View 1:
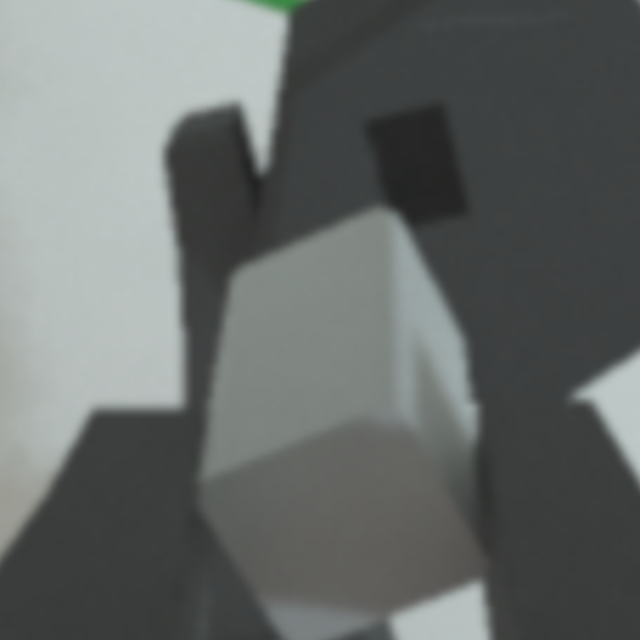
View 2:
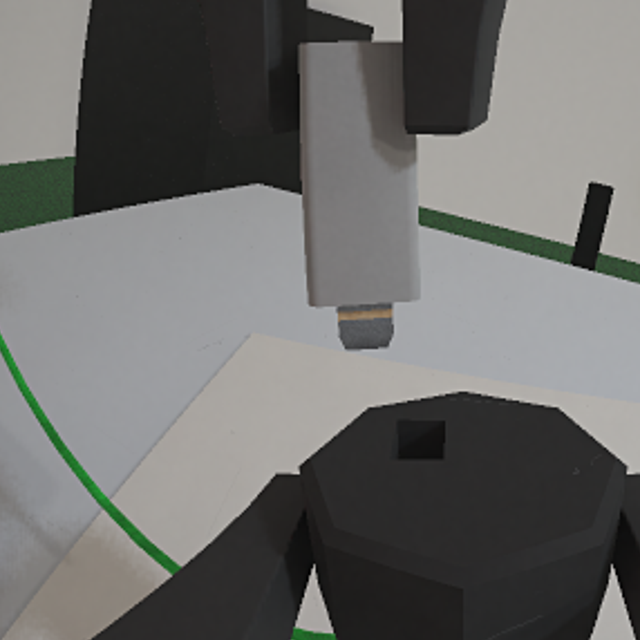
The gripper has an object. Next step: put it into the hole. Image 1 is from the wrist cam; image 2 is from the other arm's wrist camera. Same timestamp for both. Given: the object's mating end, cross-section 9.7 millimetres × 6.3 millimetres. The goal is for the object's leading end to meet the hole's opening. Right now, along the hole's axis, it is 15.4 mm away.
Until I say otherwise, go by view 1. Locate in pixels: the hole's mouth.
(416, 168)
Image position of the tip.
(348, 279)
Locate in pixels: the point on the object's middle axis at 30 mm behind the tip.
(344, 487)
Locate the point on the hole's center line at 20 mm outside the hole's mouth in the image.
(428, 268)
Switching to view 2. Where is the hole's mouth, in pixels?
(419, 439)
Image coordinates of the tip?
(364, 338)
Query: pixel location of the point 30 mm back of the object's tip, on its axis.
(355, 89)
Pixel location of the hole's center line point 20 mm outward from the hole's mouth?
(414, 298)
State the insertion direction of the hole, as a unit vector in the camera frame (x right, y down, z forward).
[0.00, 0.96, 0.27]
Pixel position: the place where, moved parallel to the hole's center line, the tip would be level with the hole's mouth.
(371, 444)
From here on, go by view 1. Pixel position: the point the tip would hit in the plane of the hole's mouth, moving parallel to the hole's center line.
(348, 201)
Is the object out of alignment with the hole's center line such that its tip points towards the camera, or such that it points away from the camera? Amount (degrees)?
away, 1.4 deg
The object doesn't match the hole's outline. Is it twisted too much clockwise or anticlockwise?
anticlockwise
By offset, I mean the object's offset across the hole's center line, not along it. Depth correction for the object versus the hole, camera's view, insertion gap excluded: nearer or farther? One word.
nearer
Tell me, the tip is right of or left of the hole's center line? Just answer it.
left
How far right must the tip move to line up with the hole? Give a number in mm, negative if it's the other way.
5.9
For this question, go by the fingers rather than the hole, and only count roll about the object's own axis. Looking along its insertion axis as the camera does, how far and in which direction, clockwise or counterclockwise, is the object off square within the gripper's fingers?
It's 25.4° counterclockwise off square in the fingers.
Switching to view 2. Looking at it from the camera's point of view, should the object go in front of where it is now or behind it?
behind
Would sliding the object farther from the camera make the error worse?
No
